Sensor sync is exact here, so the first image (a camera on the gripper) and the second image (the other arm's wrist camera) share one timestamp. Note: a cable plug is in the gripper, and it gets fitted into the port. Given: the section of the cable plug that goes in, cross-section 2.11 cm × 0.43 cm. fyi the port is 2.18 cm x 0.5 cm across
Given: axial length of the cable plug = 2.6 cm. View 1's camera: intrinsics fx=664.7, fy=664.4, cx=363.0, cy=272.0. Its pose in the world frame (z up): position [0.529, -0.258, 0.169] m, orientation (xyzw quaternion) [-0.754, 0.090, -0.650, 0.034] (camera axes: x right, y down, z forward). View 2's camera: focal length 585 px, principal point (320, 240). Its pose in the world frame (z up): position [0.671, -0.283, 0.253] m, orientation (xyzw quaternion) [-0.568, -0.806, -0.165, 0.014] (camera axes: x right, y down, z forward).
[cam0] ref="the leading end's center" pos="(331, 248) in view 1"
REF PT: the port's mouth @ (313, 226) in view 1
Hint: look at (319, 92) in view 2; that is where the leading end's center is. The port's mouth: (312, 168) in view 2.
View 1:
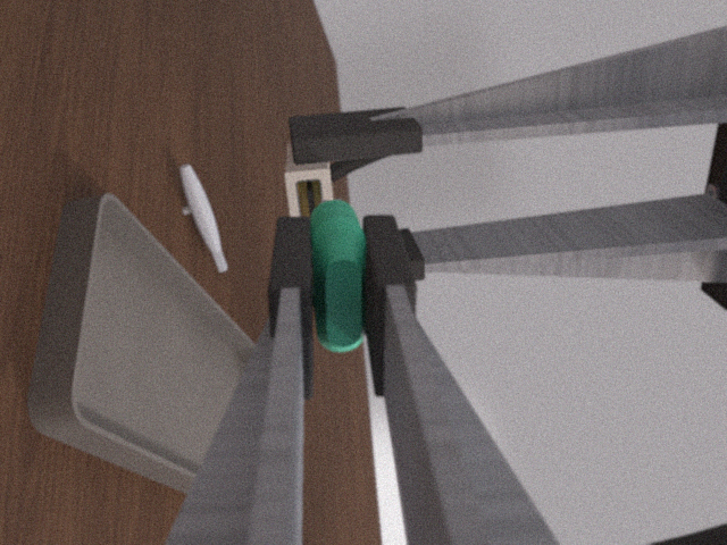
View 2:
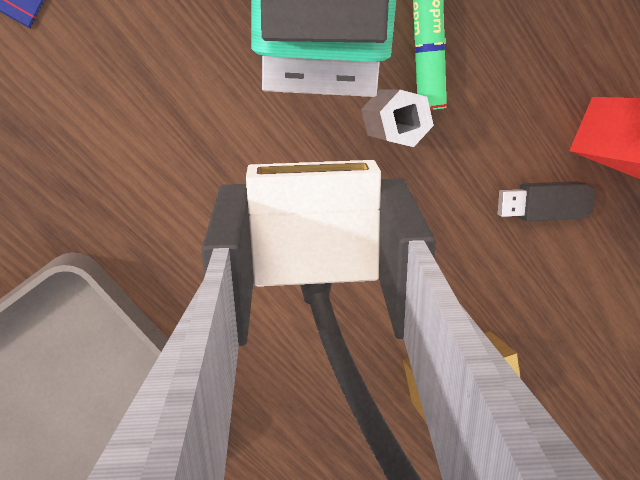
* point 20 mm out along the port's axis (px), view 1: (314, 266)
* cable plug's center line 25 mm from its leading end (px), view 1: (343, 301)
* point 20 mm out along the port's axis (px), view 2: (309, 66)
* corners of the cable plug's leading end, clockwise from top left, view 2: (264, 86), (375, 92), (376, 97), (261, 91)
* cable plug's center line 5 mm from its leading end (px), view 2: (320, 64)
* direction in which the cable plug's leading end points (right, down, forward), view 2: [-0.05, 0.90, 0.43]
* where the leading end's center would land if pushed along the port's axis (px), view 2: (321, 173)
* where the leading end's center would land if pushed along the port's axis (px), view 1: (329, 218)
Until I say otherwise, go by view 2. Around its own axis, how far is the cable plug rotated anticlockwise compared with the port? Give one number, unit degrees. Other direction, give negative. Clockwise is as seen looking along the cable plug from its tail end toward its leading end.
-4.7
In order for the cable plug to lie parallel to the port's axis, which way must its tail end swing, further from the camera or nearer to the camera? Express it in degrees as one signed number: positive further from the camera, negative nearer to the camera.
2.8
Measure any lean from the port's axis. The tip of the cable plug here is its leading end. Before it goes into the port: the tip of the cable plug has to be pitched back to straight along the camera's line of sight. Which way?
Toward the lens
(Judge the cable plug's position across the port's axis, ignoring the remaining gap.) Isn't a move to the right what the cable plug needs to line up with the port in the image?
No
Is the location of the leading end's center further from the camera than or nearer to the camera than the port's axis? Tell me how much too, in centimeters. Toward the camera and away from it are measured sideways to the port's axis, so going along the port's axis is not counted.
nearer, 0.37 cm
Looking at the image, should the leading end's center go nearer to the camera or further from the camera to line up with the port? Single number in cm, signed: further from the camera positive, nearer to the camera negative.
0.37
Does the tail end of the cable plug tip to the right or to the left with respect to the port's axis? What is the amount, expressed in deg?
right, 4.0°
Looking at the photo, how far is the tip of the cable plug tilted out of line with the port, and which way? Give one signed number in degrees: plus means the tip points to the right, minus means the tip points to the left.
-4.0°
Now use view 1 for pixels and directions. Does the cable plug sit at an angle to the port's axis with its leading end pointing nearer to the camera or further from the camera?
further
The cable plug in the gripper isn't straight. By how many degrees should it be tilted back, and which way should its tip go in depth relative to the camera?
4.0°, tip toward the camera
